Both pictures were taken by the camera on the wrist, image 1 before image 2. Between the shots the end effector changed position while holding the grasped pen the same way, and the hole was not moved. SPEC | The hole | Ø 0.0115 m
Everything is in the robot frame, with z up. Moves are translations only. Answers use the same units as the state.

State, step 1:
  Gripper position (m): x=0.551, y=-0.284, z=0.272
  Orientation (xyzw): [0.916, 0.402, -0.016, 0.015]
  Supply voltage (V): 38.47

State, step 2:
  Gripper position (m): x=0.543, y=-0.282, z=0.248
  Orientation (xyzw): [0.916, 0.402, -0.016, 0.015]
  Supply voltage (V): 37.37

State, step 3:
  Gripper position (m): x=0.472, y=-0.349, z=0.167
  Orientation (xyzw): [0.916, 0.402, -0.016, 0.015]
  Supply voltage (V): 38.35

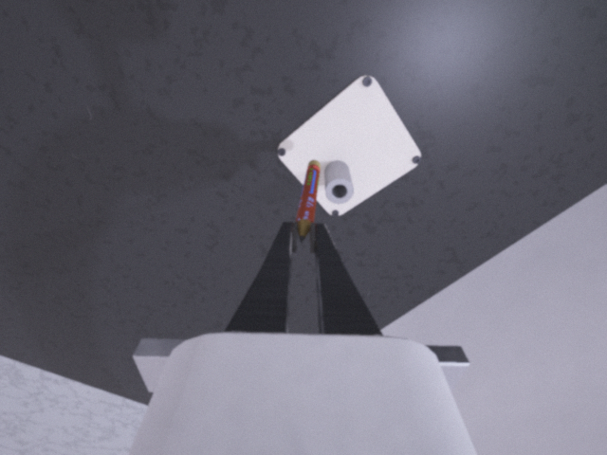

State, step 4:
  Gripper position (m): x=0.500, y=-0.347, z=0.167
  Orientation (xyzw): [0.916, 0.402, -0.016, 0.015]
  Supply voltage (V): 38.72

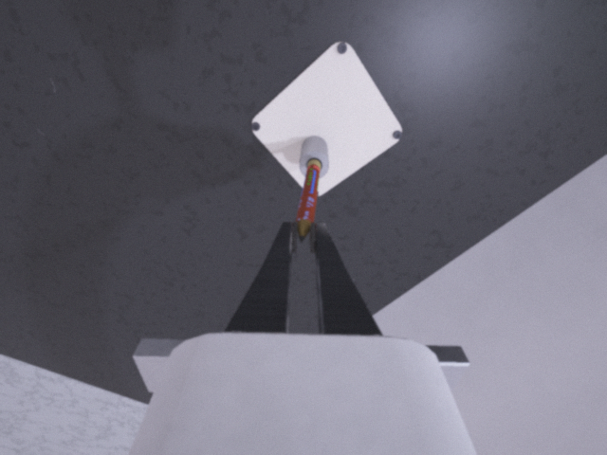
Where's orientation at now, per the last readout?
[0.916, 0.402, -0.016, 0.015]
